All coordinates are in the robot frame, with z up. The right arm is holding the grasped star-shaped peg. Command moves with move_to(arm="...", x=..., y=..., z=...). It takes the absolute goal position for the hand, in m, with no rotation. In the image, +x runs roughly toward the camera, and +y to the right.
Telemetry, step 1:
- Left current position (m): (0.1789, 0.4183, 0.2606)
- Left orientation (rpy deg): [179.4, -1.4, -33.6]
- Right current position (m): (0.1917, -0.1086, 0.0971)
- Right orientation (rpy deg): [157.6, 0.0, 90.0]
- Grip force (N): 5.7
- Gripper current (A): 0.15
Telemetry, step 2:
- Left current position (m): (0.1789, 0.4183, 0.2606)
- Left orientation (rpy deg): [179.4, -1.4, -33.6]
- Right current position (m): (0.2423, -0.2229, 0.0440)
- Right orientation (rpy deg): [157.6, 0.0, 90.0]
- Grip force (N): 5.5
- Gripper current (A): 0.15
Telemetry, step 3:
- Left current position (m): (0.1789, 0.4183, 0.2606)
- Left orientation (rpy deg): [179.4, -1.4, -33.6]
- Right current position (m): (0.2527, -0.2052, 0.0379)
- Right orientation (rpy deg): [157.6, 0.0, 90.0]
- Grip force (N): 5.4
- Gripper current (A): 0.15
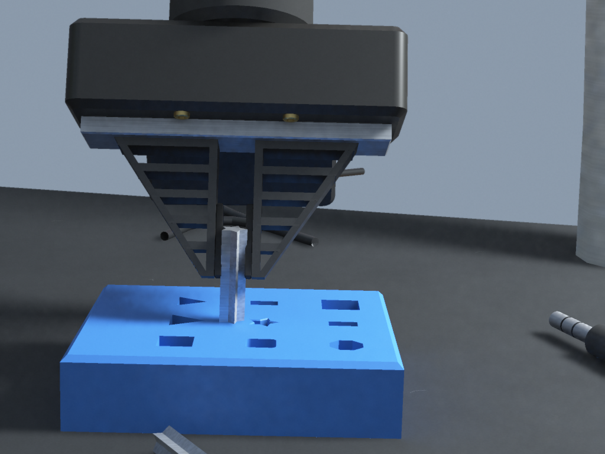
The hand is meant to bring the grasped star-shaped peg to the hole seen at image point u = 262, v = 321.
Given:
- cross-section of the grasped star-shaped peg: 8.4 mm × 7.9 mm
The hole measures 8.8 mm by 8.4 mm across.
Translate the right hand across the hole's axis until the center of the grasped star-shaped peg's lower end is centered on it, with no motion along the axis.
move_to(arm="right", x=0.2529, y=-0.1949, z=0.0379)
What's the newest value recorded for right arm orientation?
[157.6, 0.0, 90.0]
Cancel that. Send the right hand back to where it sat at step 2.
move_to(arm="right", x=0.2423, y=-0.2229, z=0.0440)
